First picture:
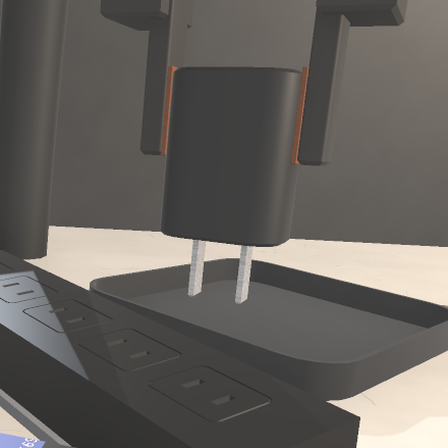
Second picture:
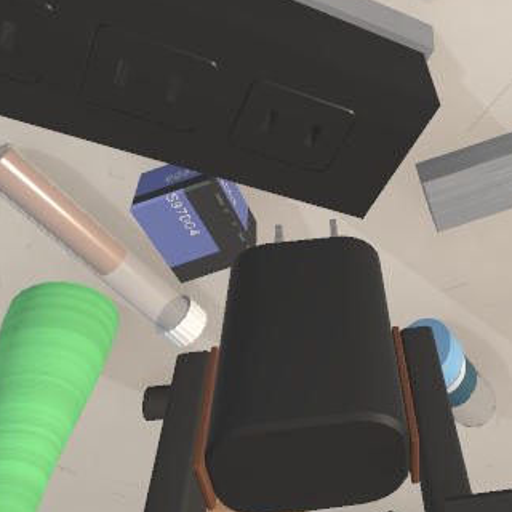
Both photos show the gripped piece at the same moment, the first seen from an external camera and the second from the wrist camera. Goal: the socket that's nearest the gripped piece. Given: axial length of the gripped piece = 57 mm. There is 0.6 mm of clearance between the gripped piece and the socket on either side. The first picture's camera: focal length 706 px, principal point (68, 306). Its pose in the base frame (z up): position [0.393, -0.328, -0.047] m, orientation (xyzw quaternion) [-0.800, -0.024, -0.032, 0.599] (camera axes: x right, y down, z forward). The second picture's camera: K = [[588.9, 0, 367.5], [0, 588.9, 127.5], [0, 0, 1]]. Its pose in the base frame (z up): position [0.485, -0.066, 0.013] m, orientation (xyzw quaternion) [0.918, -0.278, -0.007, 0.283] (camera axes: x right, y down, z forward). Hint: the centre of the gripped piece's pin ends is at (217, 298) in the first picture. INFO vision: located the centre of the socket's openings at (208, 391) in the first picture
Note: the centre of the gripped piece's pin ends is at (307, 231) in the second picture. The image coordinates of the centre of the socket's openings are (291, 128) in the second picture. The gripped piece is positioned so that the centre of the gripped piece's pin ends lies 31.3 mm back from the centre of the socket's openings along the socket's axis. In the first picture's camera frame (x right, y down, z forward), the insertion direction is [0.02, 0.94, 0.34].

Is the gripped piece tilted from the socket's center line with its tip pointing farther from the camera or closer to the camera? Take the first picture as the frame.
Closer
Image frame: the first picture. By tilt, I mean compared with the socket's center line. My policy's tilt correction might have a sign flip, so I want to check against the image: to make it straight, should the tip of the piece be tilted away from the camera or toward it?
The tip should be tilted away from the camera.
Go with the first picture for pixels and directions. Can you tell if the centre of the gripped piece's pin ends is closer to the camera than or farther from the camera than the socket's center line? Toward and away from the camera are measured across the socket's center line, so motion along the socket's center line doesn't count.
Closer
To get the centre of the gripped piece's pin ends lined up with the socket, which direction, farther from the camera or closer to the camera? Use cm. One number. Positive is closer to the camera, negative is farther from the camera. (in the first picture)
-0.77
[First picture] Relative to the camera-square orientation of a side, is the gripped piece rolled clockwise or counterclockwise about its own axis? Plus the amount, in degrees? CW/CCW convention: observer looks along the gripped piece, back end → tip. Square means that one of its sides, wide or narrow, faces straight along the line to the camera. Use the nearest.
16° clockwise
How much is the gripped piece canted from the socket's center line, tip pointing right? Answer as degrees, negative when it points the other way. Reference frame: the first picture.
-3
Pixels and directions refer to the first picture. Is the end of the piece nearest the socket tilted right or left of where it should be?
left
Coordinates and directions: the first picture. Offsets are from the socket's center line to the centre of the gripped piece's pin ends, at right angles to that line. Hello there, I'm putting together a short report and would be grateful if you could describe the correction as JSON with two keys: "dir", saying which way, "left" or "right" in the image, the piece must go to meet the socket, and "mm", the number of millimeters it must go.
{"dir": "left", "mm": 1.0}
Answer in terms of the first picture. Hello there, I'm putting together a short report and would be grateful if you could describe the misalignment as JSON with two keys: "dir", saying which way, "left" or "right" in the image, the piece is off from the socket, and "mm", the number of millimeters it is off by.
{"dir": "right", "mm": 1.0}
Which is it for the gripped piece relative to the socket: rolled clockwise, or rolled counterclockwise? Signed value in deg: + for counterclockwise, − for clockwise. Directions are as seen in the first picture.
29
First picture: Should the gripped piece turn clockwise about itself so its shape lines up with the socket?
Yes
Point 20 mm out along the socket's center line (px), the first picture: (211, 327)
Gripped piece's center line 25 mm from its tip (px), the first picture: (227, 203)
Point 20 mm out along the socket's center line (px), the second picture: (290, 178)
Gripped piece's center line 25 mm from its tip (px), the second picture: (308, 312)
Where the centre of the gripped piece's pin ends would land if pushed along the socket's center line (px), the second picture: (305, 147)
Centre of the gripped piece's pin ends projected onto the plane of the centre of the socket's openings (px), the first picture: (211, 404)
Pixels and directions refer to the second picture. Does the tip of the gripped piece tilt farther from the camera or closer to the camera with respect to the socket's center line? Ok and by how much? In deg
7° farther
